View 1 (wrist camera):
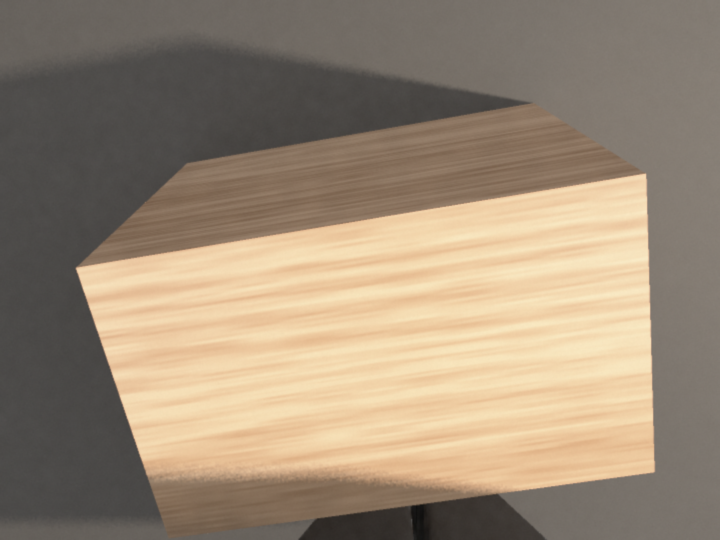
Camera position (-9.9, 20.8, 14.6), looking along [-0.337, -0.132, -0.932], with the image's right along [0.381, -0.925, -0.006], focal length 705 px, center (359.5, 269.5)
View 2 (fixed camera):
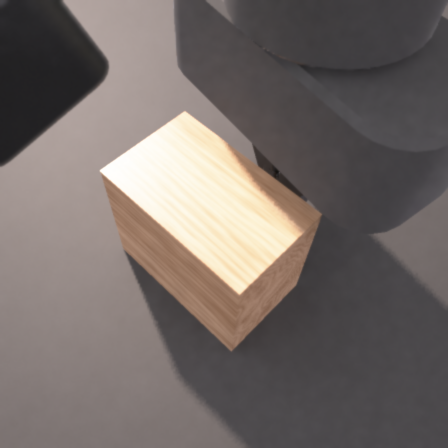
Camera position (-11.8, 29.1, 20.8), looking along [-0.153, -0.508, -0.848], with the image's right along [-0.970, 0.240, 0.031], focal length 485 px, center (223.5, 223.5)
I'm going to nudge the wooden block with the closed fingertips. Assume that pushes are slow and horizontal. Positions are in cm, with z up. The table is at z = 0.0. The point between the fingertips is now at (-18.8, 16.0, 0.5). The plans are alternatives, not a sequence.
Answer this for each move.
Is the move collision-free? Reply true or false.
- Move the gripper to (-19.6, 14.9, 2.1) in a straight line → true
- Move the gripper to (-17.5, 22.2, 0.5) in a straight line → false
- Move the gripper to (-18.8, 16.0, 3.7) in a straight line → true
